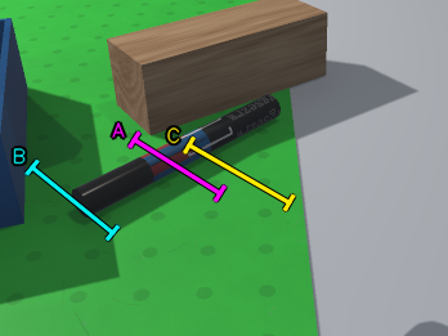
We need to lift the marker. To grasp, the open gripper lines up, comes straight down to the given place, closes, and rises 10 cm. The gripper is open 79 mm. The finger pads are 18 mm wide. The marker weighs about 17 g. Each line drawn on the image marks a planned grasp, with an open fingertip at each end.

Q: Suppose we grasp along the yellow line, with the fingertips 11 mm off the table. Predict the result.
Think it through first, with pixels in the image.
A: Open fingertips: (189, 145) and (289, 202)
Way in: a finger hits the marker at (190, 134).
Answer: A finger hits the marker on the way in.
